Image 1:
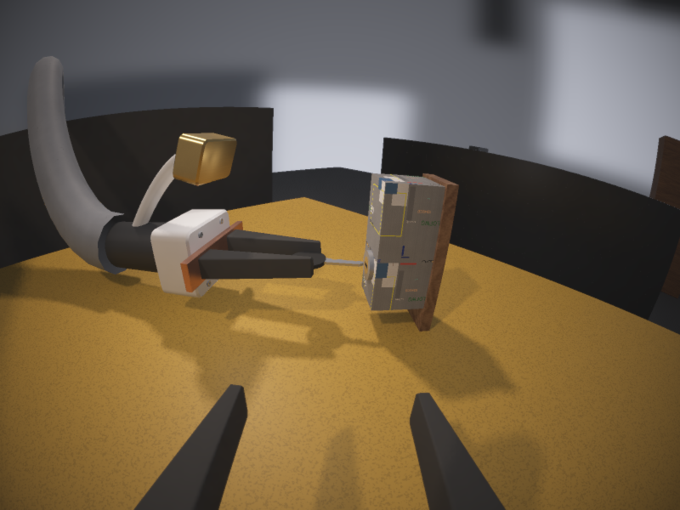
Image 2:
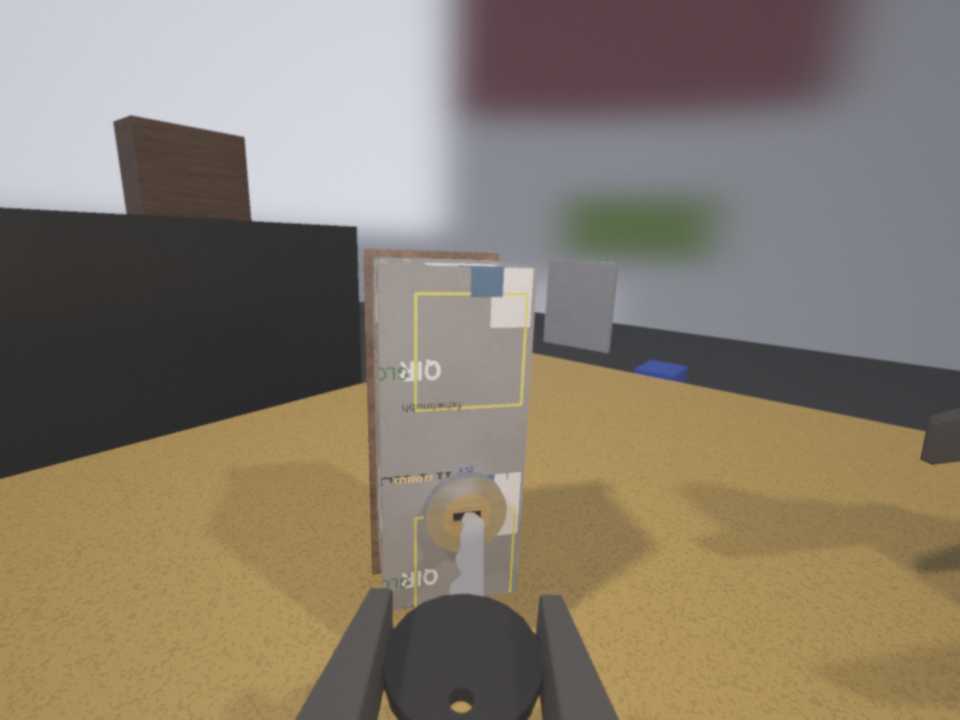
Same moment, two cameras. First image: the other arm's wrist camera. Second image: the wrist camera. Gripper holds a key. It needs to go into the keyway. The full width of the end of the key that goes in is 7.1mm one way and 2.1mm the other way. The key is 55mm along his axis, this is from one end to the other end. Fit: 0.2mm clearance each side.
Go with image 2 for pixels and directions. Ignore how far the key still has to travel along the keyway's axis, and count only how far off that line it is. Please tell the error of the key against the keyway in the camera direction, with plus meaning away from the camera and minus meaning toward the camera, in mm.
-1.3 mm
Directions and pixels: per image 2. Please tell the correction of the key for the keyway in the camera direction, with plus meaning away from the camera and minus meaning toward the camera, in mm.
+1.3 mm
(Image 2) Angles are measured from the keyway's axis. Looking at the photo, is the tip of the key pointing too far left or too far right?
It's pointing too far right.
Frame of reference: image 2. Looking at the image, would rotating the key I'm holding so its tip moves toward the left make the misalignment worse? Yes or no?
No
